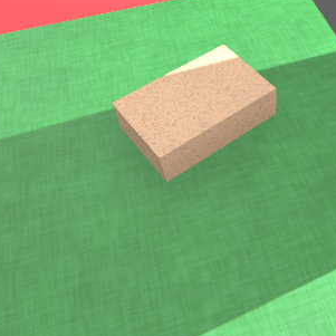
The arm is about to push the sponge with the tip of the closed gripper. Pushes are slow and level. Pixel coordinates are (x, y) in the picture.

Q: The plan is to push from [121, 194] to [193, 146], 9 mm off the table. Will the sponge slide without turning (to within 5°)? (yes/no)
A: no

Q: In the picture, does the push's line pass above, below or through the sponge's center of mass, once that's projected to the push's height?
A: Below it

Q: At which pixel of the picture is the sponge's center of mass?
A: [197, 108]

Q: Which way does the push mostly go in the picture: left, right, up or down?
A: right
